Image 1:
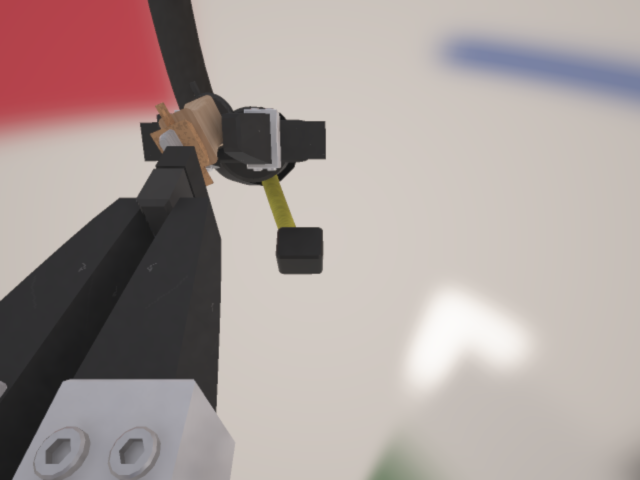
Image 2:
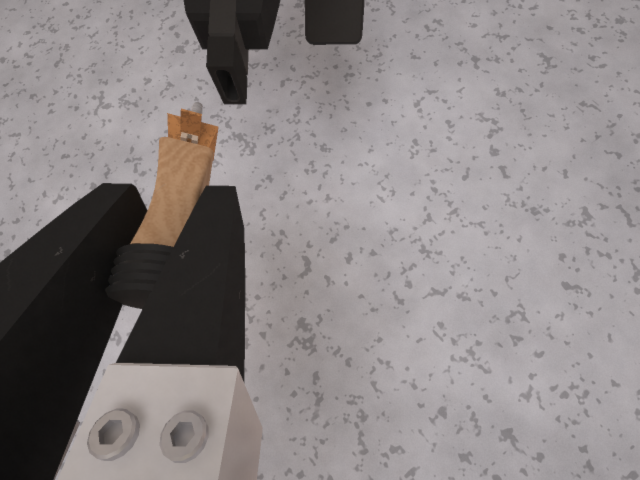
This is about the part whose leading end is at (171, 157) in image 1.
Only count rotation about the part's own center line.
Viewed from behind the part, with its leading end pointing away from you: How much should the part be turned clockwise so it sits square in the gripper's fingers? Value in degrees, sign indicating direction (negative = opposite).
-20

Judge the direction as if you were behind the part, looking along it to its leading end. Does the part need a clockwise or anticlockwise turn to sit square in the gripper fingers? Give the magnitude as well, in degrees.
Anticlockwise, 20°
